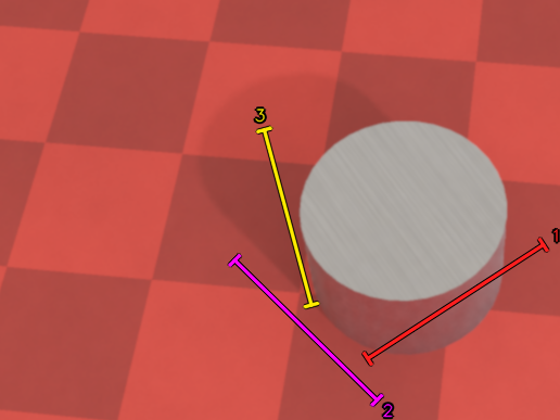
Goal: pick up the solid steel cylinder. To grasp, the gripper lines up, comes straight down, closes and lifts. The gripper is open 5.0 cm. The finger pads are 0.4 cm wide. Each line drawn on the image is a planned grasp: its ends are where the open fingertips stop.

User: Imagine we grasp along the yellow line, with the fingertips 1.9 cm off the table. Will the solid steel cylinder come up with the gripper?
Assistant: No.
